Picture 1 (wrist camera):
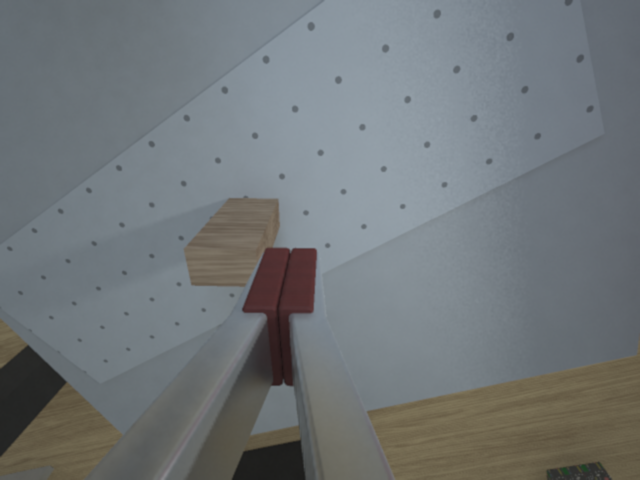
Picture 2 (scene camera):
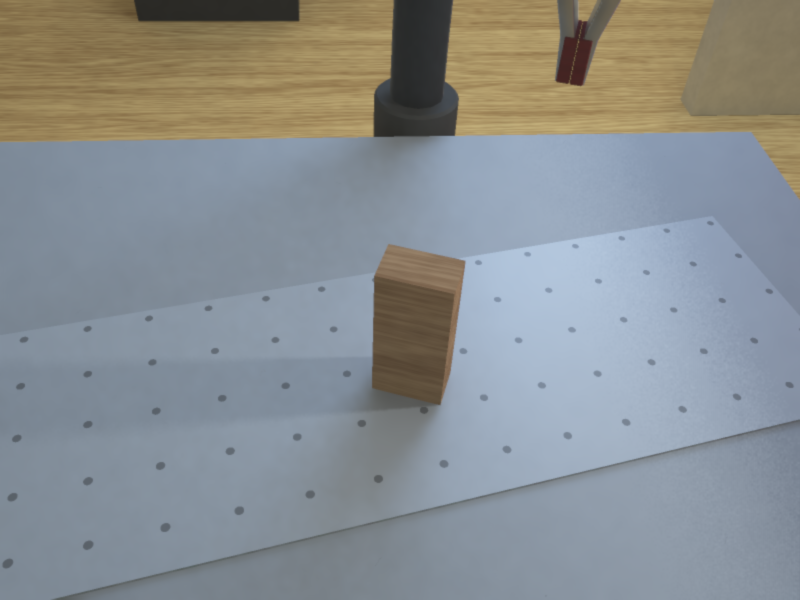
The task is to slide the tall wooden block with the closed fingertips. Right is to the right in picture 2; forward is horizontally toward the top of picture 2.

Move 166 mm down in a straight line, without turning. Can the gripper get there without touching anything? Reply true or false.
true
